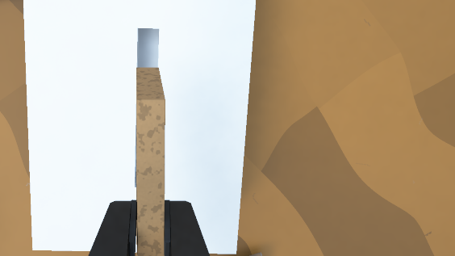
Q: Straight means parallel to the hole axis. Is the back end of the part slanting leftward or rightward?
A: It slants rightward.
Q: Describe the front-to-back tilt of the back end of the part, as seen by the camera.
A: Leaning toward the camera
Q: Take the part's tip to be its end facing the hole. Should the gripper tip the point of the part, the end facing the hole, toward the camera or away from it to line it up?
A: Toward the camera
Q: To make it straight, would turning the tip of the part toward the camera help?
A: Yes
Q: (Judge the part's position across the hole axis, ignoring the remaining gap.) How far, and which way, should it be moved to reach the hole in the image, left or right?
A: 1.2 mm left
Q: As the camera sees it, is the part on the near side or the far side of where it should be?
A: the far side
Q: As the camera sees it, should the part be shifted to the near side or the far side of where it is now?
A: the near side
